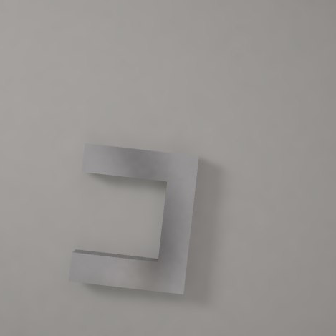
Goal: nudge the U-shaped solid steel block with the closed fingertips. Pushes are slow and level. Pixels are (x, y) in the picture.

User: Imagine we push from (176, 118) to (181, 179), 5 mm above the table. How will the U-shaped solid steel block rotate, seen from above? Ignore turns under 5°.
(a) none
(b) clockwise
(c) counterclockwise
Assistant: b

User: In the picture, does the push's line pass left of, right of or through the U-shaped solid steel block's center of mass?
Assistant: Right of it

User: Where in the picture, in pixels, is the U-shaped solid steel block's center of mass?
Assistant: (145, 218)

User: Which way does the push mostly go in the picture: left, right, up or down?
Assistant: down
